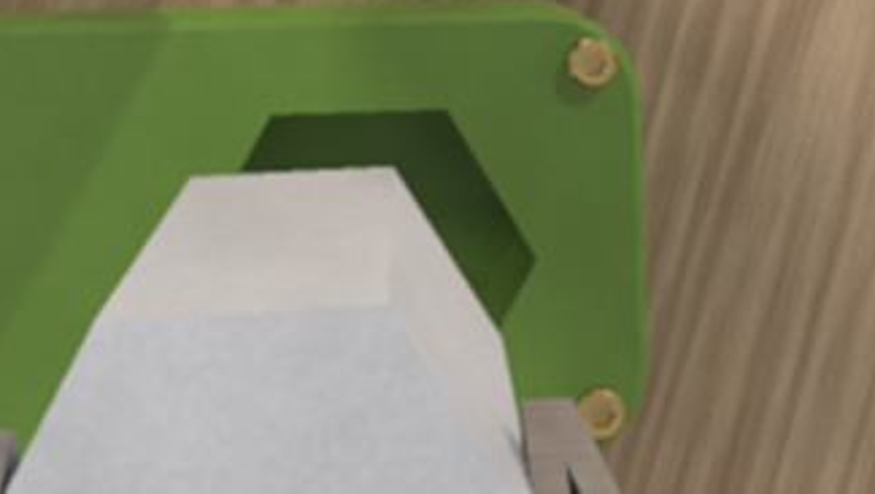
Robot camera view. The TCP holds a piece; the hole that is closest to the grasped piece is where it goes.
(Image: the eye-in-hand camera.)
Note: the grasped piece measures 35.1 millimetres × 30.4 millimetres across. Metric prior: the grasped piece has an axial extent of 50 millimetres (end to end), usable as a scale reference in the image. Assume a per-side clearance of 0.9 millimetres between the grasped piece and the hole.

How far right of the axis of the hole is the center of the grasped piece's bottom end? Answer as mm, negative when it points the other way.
-6
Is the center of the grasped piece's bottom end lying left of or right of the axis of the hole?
left
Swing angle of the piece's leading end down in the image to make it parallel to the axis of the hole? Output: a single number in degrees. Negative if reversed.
0
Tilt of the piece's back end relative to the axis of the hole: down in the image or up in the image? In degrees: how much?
0 degrees
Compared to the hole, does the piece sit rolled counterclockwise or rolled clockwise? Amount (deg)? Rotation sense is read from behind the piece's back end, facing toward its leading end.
counterclockwise, 1 degree
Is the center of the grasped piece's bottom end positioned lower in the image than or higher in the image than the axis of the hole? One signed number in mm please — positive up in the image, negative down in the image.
0
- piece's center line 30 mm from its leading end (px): [275, 462]
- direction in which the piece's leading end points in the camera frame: [-0.03, 0.05, 1.00]
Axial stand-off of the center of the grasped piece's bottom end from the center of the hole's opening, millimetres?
Hard to tell when looking along the axis: about 24 to 45 mm. A look from the side would help.
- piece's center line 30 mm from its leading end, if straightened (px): [296, 460]
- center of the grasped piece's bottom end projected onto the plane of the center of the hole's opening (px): [302, 265]
